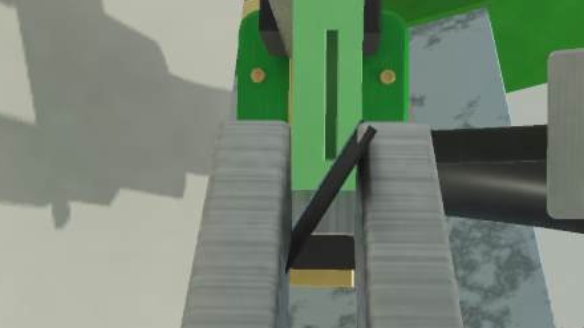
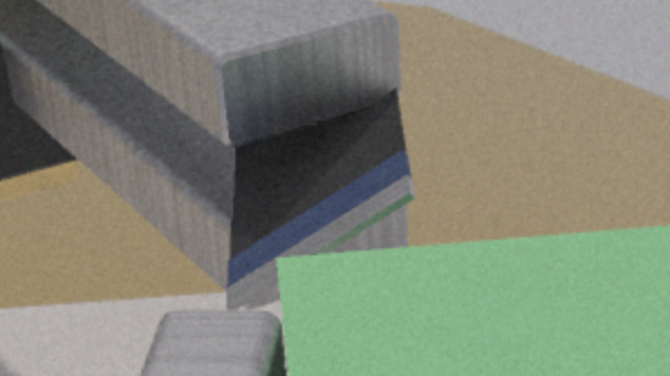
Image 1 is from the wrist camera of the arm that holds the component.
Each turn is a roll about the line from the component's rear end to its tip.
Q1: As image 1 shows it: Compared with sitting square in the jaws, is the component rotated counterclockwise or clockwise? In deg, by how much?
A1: 32 degrees clockwise

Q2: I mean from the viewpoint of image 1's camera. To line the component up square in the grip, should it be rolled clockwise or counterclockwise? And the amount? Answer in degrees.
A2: 32 degrees counterclockwise

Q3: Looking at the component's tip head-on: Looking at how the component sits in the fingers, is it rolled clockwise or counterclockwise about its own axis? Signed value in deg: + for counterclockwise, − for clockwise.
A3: 32

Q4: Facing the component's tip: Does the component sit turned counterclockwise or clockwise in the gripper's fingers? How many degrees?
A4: 32 degrees counterclockwise
